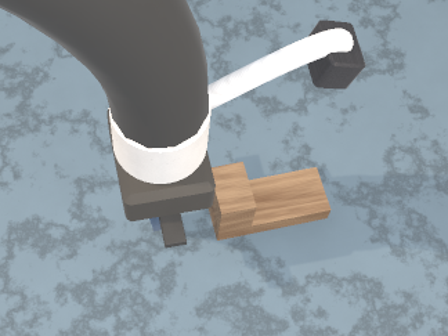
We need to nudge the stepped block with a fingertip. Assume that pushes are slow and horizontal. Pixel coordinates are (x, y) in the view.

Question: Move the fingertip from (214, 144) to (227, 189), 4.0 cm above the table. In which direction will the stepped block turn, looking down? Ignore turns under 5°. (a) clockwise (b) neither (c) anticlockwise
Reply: c
